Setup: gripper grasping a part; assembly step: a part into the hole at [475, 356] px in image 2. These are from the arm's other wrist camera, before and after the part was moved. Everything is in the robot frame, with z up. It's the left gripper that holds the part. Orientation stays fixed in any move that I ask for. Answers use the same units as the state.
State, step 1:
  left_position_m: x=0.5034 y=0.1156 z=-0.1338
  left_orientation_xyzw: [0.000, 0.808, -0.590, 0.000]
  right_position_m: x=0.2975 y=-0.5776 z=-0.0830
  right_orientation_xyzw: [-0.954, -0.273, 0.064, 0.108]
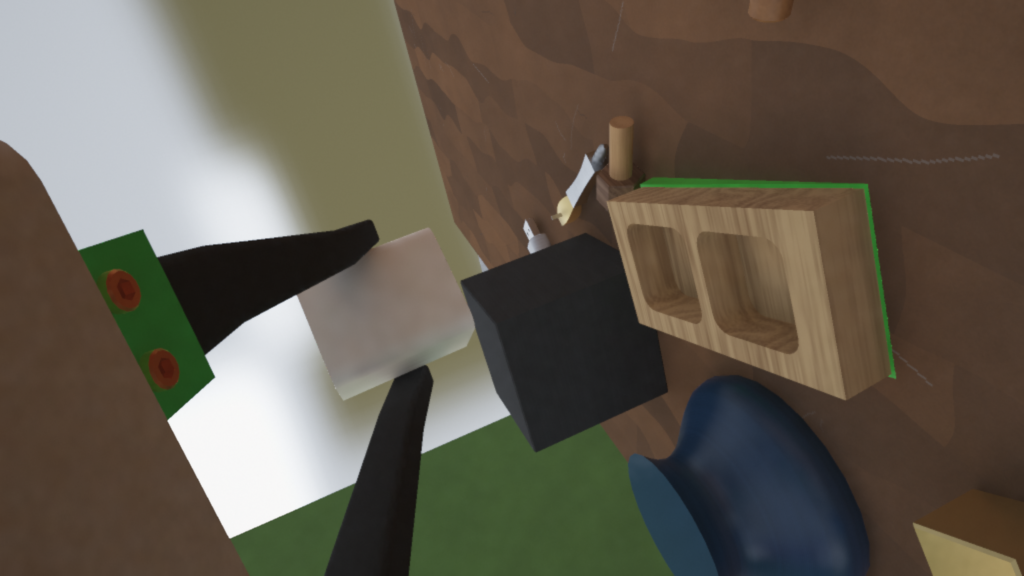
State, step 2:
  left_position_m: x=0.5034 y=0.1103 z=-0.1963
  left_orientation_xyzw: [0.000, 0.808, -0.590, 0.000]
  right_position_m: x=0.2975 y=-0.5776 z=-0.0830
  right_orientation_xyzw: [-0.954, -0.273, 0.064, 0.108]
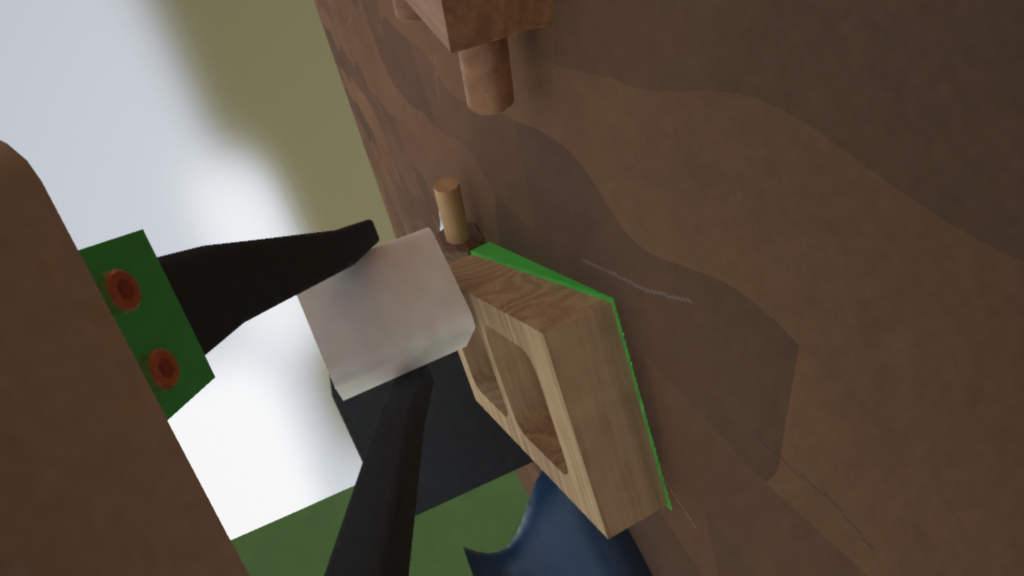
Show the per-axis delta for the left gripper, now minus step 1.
x=0.0000 y=-0.0053 z=-0.0625
